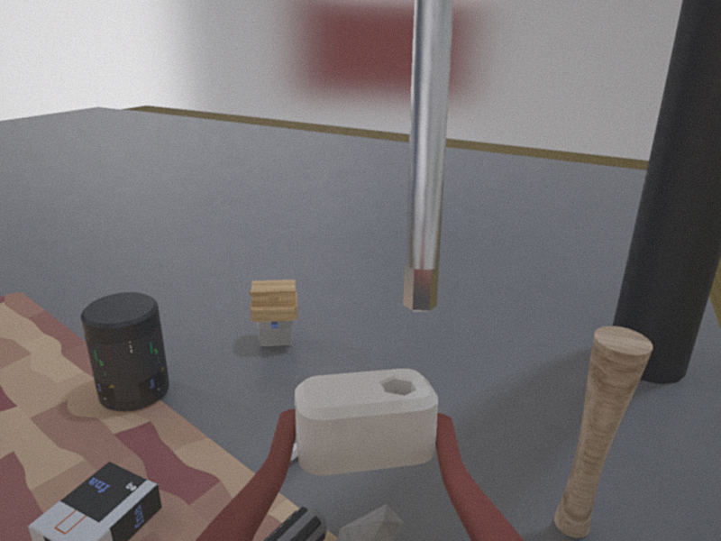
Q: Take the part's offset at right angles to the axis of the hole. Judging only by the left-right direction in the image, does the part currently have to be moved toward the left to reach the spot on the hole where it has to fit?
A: Yes
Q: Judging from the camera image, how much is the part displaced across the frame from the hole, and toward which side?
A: 4.1 mm toward the right
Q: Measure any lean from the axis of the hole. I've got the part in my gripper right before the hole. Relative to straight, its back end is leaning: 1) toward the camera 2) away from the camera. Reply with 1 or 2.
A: 2
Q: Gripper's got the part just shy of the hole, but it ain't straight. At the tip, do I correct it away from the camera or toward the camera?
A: Away
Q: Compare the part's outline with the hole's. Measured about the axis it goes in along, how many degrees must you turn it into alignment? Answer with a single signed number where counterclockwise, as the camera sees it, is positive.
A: -16 degrees
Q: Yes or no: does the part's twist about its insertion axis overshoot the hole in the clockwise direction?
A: No
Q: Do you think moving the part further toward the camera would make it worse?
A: No
